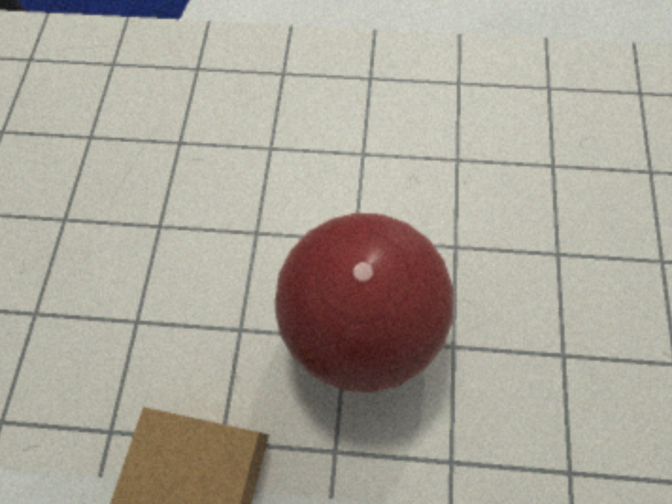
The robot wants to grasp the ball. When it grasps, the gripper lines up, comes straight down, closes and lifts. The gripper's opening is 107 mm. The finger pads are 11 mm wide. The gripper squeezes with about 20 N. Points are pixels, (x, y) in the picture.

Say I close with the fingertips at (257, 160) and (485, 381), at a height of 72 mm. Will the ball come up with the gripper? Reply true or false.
false
